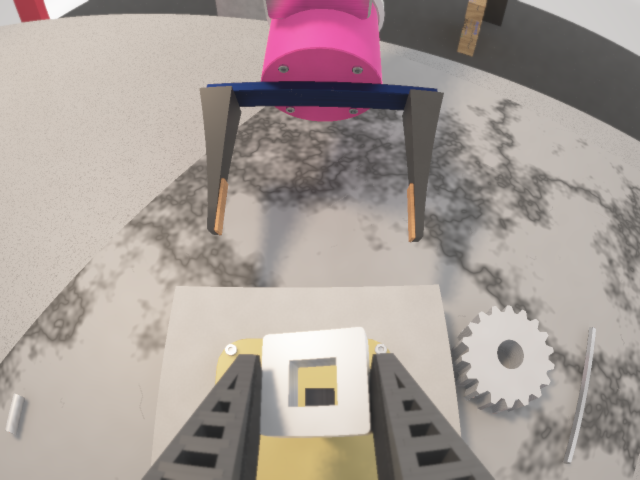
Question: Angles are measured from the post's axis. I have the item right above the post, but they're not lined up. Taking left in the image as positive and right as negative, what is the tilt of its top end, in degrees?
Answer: 13°
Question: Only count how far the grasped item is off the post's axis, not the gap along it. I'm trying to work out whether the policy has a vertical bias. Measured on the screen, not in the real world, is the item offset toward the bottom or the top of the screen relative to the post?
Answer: Top
